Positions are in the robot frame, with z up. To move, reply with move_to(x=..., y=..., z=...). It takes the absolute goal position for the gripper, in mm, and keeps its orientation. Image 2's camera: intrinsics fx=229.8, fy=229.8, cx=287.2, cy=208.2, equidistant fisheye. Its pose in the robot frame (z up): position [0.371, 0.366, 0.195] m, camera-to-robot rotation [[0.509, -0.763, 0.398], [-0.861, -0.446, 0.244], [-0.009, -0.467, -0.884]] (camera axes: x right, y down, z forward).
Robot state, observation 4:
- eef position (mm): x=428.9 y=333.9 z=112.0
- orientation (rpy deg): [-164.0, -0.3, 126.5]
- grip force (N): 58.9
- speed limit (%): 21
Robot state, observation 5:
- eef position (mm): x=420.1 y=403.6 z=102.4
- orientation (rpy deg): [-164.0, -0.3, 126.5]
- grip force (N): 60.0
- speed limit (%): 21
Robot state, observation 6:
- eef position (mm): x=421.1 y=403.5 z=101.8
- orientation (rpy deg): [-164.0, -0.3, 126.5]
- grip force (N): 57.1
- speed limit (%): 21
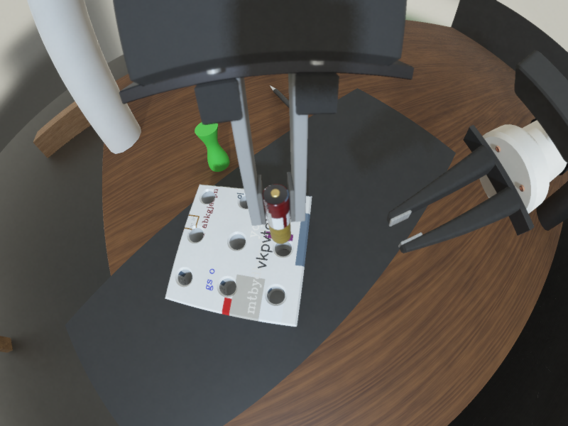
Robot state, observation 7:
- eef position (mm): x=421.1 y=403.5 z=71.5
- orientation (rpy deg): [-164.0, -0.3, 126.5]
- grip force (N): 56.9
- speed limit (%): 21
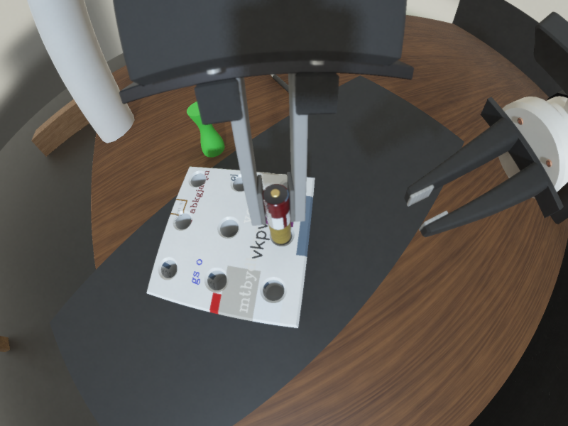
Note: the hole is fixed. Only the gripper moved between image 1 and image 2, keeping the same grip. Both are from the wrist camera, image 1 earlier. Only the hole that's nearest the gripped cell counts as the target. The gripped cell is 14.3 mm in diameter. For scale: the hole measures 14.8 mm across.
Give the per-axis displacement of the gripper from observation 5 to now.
x=1.0 y=-0.1 z=-30.9
